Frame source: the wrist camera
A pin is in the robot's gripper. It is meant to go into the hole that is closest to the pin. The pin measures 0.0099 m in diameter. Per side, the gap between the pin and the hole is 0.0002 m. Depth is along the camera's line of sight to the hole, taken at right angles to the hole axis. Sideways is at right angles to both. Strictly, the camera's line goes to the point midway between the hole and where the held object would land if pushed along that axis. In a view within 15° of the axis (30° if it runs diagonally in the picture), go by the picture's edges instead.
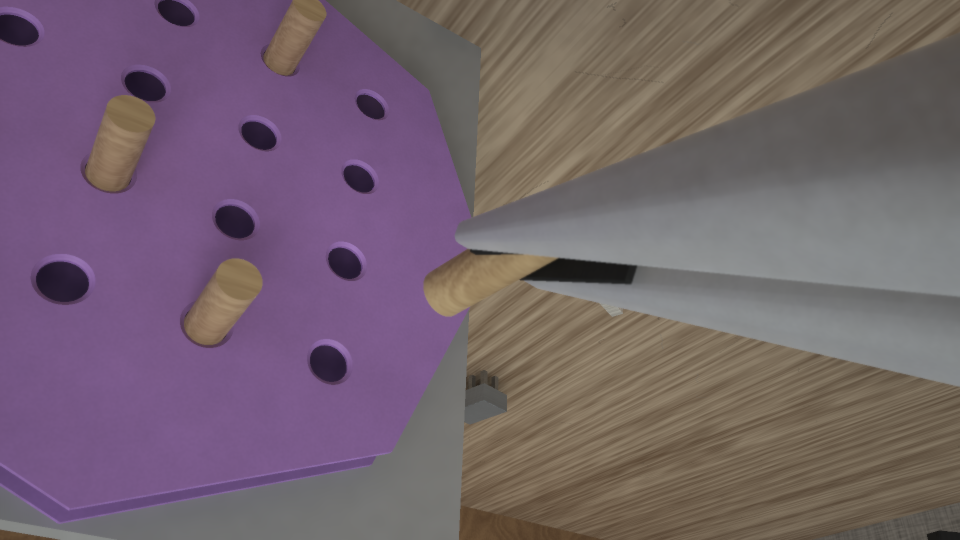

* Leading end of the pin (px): (442, 293)
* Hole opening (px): (330, 361)
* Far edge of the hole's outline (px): (343, 350)
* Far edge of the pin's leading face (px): (454, 282)
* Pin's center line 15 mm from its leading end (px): (494, 263)
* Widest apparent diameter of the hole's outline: 41 px
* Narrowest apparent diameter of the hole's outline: 35 px
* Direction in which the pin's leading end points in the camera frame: [-0.68, 0.40, 0.61]
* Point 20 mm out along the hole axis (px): (365, 328)
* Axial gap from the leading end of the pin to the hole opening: 52 mm
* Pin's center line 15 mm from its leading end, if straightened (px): (484, 257)
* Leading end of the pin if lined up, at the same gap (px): (435, 264)
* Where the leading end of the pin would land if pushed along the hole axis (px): (334, 386)
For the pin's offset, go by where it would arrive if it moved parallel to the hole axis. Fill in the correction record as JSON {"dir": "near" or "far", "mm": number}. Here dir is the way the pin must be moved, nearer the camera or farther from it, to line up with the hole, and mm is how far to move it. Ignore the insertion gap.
{"dir": "far", "mm": 4}
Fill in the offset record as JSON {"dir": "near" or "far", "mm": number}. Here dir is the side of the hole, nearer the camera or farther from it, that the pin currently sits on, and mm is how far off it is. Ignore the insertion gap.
{"dir": "near", "mm": 4}
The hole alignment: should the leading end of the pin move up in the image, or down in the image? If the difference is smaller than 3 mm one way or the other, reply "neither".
Up
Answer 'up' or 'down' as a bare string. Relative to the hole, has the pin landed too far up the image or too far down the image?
down
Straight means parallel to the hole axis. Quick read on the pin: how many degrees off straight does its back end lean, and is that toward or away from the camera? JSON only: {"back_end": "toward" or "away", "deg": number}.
{"back_end": "away", "deg": 5}
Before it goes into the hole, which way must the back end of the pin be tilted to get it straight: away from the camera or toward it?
The back end must be tilted 5° toward the camera.
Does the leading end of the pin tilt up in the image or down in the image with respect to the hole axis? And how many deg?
Up, 8 degrees
